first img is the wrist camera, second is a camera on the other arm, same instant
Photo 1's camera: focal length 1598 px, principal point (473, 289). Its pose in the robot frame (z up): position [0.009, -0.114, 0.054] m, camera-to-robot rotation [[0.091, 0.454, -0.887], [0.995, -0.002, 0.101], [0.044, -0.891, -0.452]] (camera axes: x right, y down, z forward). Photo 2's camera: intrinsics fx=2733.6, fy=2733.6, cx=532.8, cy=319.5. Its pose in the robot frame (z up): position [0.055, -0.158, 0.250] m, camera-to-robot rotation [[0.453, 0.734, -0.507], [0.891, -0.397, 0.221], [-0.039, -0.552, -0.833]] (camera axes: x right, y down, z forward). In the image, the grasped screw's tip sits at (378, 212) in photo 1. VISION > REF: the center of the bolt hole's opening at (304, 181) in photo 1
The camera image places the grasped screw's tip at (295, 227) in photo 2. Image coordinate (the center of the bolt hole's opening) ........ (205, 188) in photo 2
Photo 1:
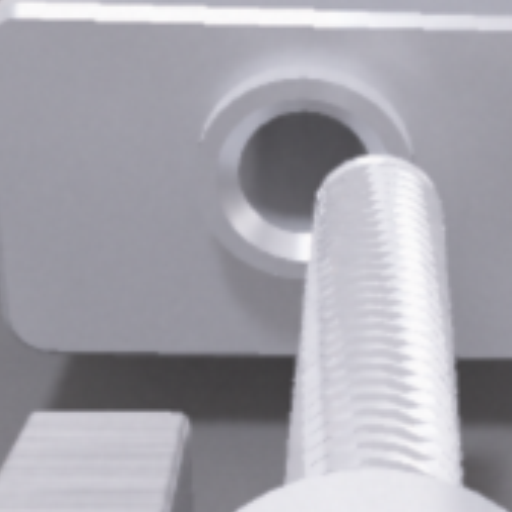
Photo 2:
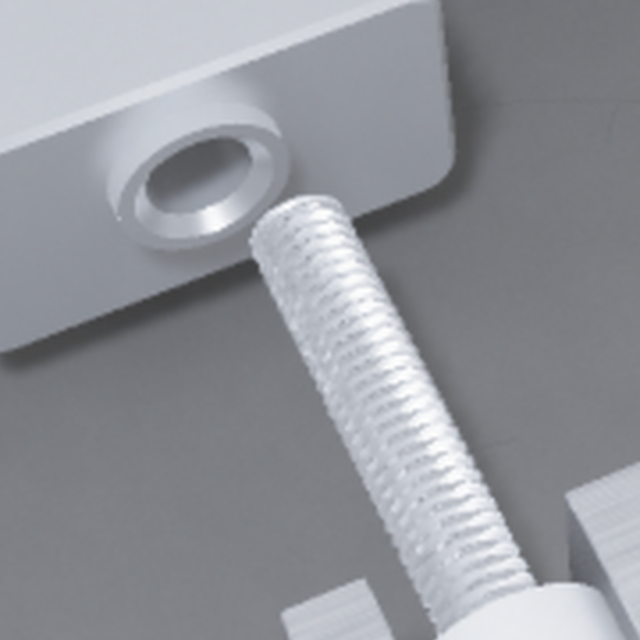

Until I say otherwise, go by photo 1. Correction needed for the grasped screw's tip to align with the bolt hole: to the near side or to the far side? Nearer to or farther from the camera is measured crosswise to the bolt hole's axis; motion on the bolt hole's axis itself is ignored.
Far side
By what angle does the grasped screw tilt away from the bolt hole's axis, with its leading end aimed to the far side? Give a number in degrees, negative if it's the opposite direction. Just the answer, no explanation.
0
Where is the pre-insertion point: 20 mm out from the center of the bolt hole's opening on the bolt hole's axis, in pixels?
(293, 271)
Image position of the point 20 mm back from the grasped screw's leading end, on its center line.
(376, 313)
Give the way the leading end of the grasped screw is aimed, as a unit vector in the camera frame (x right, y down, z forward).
[-0.05, -0.45, 0.89]
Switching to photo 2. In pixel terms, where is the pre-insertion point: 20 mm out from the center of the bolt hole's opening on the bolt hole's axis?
(266, 315)
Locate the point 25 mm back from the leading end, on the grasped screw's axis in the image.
(378, 392)
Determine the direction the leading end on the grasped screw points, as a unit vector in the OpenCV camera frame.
[-0.41, -0.75, 0.52]
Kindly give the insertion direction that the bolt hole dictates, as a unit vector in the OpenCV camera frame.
[-0.41, -0.75, 0.52]
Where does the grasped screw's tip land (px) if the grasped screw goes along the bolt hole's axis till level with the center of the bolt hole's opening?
(260, 156)
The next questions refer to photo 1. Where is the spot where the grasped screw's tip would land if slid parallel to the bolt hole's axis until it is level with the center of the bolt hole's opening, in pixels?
(379, 164)
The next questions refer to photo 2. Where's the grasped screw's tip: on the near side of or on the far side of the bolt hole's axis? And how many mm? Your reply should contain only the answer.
Near side, 0.9 mm
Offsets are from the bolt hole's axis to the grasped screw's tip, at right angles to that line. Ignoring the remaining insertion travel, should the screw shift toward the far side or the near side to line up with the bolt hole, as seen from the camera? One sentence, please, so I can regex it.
It should shift toward the far side.
